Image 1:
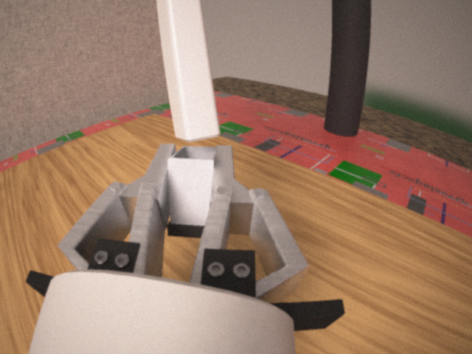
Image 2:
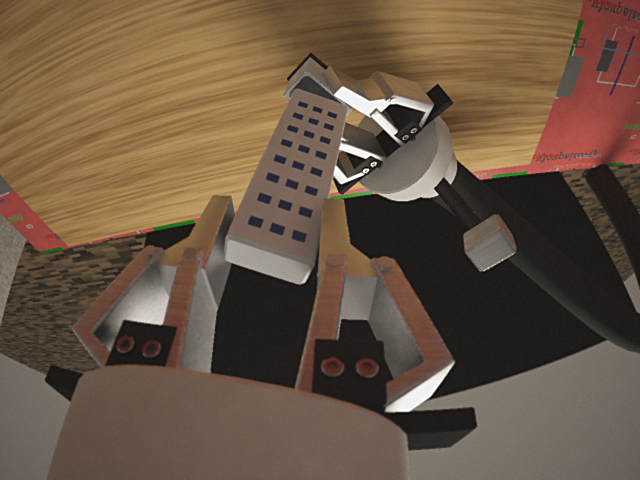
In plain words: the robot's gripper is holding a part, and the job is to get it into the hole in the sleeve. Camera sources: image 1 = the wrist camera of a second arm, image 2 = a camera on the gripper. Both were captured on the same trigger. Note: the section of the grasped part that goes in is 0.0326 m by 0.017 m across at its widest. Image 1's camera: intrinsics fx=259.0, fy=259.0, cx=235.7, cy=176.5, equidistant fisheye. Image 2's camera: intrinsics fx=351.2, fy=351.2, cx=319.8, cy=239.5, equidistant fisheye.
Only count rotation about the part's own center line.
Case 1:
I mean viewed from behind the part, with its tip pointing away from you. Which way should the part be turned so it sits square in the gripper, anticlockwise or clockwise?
Anticlockwise
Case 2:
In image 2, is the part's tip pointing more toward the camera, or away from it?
Away
